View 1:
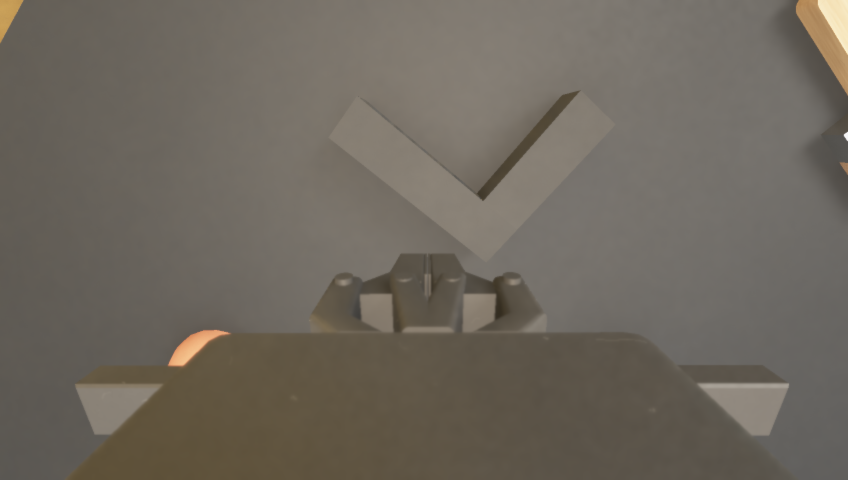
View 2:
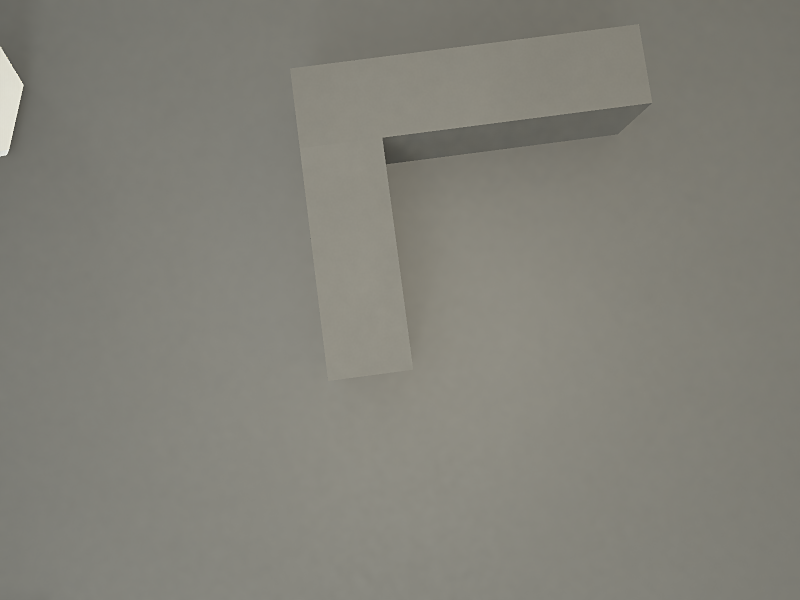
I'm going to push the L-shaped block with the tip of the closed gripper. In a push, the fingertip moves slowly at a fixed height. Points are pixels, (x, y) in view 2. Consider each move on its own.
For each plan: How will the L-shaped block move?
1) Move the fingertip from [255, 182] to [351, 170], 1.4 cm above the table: It slides along with almost no turn.
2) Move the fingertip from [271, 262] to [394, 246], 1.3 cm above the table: It slides, and turns counterclockwise by about 20° (seen from above).
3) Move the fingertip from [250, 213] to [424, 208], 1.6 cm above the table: It slides, and turns counterclockwise by about 20° (seen from above).
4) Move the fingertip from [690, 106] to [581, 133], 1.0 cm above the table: It slides along with almost no turn.
